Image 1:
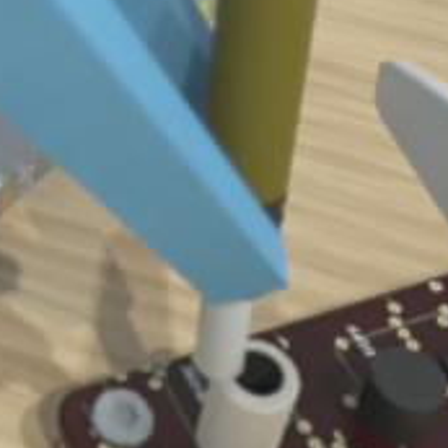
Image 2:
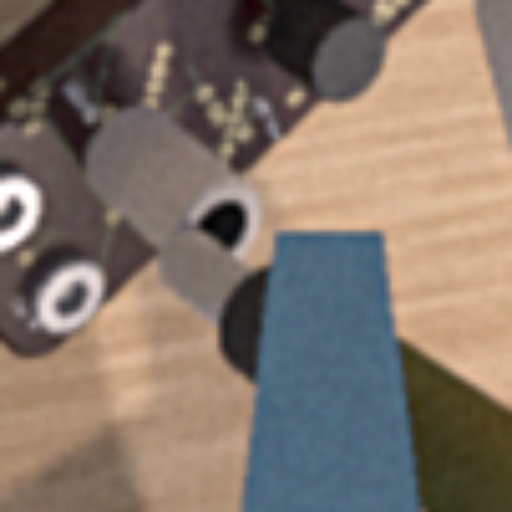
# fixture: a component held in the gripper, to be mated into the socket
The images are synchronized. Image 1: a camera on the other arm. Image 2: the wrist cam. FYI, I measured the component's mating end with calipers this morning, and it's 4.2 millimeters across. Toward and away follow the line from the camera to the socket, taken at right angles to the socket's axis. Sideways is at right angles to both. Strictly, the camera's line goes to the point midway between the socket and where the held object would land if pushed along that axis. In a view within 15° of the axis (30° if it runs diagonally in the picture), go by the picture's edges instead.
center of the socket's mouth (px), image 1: (257,373)
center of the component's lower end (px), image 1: (217,362)
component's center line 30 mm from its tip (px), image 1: (255,80)
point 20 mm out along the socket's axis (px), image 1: (303,232)
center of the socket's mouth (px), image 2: (220,231)
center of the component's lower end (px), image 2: (182,260)
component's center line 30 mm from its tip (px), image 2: (453,451)
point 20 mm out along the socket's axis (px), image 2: (404,392)
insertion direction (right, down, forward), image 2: [-0.59, -0.33, 0.73]
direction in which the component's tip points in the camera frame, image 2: [-0.54, -0.16, 0.82]
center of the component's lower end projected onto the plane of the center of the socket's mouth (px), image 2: (174,252)
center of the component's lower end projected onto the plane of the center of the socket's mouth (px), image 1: (215,368)

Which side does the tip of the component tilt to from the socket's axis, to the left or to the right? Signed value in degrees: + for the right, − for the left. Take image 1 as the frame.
5.9

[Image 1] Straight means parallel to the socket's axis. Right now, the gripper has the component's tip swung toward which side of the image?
Right

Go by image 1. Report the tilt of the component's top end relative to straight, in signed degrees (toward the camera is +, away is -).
-9.9°

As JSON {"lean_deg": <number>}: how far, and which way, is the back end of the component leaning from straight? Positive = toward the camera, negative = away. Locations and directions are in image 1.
{"lean_deg": -9.9}

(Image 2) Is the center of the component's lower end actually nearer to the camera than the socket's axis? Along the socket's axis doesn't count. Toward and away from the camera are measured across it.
yes

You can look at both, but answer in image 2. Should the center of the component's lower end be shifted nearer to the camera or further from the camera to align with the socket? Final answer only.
further
